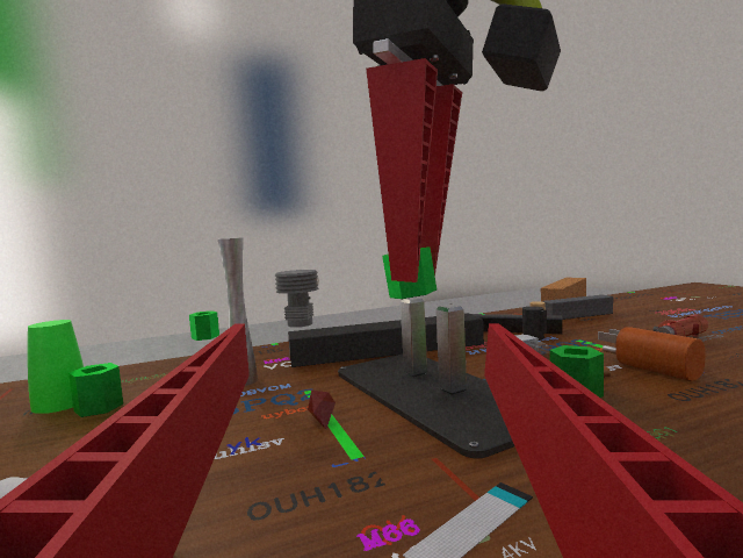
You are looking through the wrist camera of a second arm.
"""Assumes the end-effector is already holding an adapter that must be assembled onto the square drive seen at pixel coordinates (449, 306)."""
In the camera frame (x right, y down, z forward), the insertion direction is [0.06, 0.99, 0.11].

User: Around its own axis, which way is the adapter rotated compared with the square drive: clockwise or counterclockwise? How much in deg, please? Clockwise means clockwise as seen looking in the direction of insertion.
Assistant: clockwise, 31 deg

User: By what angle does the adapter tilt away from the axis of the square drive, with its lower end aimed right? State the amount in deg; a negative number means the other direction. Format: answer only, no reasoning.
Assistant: 7

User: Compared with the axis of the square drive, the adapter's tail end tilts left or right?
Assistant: left

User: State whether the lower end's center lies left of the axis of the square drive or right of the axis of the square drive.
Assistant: left

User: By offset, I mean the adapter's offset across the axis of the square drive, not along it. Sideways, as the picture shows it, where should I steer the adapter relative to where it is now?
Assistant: Further right

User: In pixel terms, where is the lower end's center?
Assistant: [413, 294]

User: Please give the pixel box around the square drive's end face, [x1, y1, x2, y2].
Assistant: [437, 304, 461, 308]

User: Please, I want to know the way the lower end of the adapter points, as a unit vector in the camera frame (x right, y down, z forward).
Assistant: [0.18, 0.98, 0.09]

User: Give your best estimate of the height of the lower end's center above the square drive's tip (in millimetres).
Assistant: 8.6 mm

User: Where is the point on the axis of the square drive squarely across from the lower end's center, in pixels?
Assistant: [449, 292]

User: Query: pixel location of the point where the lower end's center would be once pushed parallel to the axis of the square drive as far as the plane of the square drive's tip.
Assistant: [414, 307]
